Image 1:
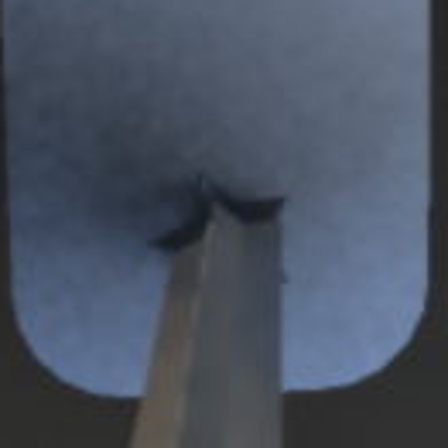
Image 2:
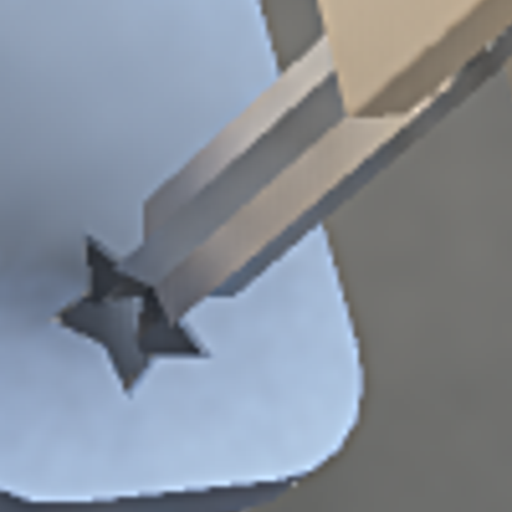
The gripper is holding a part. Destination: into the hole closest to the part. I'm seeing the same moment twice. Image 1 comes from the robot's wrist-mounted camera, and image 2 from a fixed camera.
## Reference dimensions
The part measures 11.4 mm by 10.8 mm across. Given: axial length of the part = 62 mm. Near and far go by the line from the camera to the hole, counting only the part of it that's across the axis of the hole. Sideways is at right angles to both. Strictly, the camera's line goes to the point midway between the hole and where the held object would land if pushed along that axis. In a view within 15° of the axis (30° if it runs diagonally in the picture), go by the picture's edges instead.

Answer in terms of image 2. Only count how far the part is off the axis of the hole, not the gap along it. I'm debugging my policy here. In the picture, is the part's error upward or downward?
Upward

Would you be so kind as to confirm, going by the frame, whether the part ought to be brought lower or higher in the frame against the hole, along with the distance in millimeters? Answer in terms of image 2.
Lower, 1 mm

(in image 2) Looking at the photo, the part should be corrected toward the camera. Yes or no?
Yes

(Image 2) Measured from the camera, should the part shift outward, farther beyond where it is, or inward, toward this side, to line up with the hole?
Inward

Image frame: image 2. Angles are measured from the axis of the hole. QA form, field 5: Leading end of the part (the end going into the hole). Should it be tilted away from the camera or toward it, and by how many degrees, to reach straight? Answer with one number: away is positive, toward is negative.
-5°

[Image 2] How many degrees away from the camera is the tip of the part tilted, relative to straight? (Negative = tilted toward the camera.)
5°

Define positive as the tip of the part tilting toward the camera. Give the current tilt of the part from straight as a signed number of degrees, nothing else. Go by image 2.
-5
